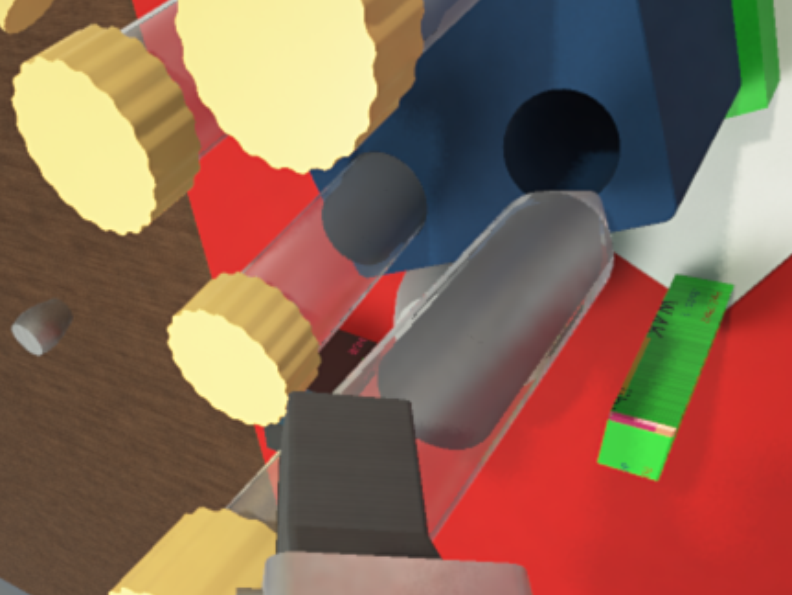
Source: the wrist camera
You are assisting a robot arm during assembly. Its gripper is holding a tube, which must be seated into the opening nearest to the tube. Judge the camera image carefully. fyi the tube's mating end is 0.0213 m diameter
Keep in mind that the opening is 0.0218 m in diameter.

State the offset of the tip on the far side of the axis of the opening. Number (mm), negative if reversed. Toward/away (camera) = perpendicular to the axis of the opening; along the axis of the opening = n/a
+2
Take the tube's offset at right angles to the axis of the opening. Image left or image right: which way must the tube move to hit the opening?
Image left
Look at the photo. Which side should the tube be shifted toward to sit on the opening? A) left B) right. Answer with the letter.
A
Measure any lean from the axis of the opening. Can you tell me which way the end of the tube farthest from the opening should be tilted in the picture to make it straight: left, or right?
Right
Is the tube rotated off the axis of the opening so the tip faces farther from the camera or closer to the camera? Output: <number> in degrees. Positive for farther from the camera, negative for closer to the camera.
+3
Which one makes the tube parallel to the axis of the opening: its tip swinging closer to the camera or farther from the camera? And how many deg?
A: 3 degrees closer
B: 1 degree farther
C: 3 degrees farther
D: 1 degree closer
A
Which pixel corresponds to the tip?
(587, 205)
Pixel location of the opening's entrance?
(559, 151)
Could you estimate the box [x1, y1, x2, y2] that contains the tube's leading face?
[572, 190, 602, 219]
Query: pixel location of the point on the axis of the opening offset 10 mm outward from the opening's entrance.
(539, 178)
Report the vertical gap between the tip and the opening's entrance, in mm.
6
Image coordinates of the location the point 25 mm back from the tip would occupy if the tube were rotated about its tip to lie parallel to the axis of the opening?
(538, 283)
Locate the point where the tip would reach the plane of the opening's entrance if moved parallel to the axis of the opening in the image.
(598, 187)
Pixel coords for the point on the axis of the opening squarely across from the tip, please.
(546, 168)
